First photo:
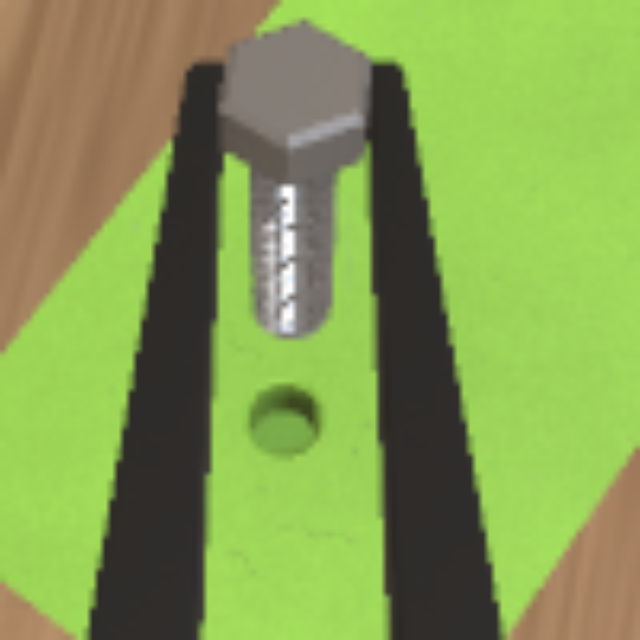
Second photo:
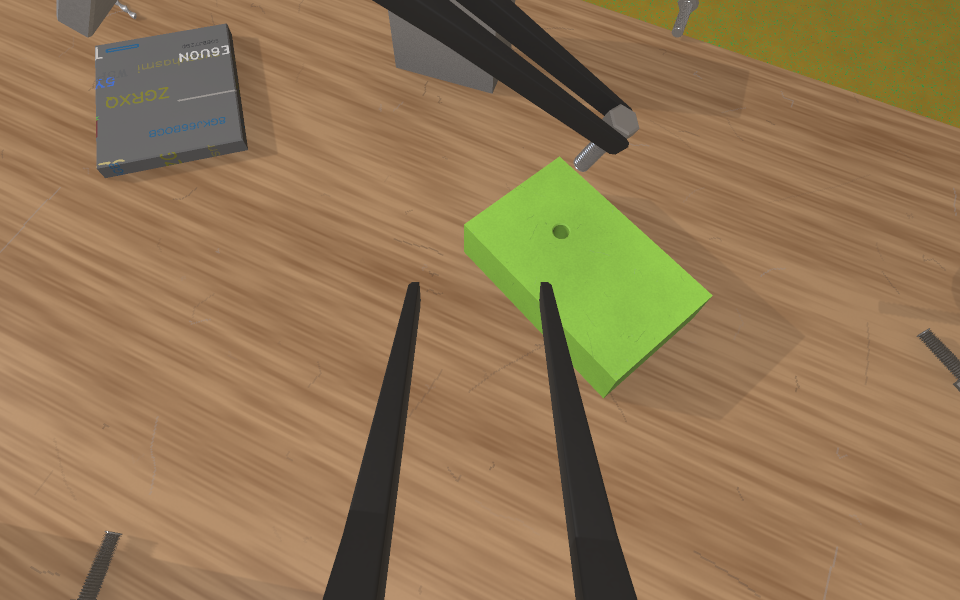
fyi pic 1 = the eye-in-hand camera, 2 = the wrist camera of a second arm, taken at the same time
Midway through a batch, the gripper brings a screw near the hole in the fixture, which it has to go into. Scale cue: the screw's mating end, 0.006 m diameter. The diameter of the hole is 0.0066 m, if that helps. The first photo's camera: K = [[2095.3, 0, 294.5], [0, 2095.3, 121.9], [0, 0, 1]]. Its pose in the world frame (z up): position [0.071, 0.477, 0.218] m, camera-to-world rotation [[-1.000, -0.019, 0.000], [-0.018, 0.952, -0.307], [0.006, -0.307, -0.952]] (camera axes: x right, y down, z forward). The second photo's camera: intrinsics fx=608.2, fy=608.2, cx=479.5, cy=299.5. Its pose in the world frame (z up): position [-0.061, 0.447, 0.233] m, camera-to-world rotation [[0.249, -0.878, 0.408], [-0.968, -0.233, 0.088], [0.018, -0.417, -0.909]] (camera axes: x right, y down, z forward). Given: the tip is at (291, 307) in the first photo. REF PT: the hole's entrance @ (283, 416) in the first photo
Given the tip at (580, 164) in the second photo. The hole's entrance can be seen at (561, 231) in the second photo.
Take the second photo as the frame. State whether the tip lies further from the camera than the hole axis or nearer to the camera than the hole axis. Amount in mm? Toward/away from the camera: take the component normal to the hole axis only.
0.5 mm nearer
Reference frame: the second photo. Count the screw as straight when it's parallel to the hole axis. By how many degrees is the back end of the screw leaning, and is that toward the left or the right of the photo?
20°, toward the right.
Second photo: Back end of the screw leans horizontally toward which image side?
Right
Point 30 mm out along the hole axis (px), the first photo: (284, 352)
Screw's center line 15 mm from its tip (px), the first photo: (293, 187)
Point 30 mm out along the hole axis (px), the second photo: (573, 187)
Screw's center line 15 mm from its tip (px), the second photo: (604, 140)
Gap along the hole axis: 44.0 mm
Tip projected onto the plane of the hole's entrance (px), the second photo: (562, 232)
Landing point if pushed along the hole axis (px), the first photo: (289, 411)
